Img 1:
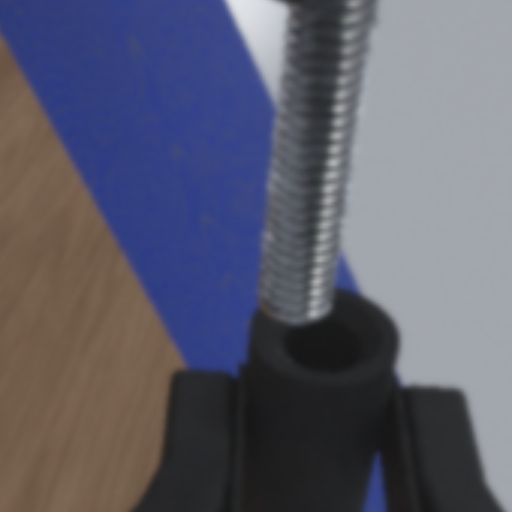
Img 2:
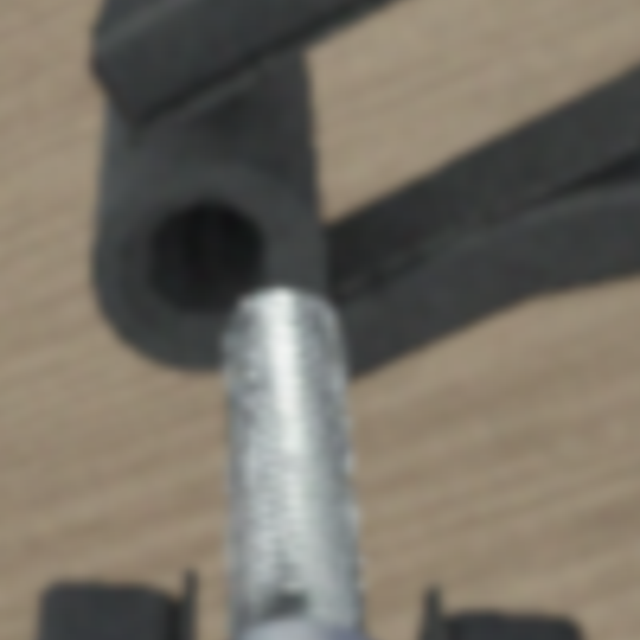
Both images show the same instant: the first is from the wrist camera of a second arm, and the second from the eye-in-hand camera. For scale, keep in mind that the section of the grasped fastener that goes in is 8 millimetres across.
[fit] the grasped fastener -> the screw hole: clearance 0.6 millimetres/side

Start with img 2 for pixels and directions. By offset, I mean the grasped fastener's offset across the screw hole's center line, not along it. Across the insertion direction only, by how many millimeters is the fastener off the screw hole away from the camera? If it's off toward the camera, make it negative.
+1.7 mm
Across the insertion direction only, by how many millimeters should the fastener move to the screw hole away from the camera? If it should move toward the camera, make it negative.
-1.7 mm
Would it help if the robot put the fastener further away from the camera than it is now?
No
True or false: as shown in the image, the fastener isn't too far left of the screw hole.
True
